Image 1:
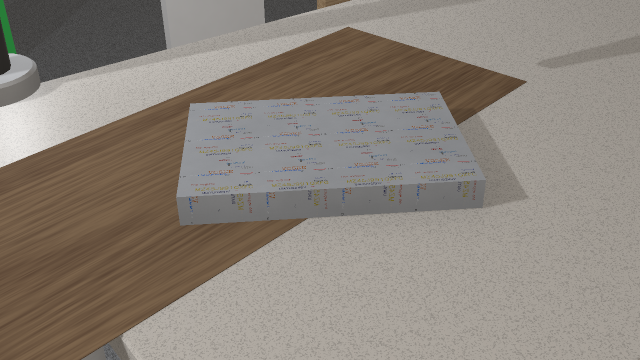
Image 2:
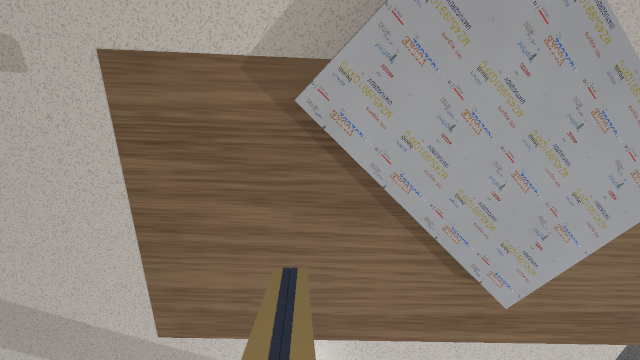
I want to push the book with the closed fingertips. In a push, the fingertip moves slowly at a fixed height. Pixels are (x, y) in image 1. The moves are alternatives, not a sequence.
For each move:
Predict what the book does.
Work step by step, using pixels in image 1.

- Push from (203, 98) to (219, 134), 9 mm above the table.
Center of mass: (324, 151)
Looking along the push, its line passes 71 mm right of the center of mass.
Pushing on the right turns it counterclockwise.
Answer: It slides, and turns counterclockwise by about 15° (seen from above).

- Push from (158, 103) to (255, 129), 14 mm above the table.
Center of mass: (324, 151)
Looking along the push, its line passes 1 mm left of the center of mass.
That leaves almost no lever to turn it.
Answer: It slides along with almost no turn.

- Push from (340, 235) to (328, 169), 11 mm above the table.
Center of mass: (324, 151)
Looking along the push, its line passes 1 mm right of the center of mass.
That leaves almost no lever to turn it.
Answer: It slides along with almost no turn.

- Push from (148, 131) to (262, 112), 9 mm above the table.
Center of mass: (324, 151)
Looking along the push, its line passes 89 mm left of the center of mass.
Pushing on the left turns it clockwise.
Answer: It slides, and turns clockwise by about 25° (seen from above).

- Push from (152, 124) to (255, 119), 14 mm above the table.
Center of mass: (324, 151)
Looking along the push, its line passes 57 mm left of the center of mass.
Pushing on the left turns it clockwise.
Answer: It slides, and turns clockwise by about 15° (seen from above).

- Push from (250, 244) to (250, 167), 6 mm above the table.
Center of mass: (324, 151)
Looking along the push, its line passes 59 mm left of the center of mass.
Pushing on the left turns it clockwise.
Answer: It slides, and turns clockwise by about 25° (seen from above).
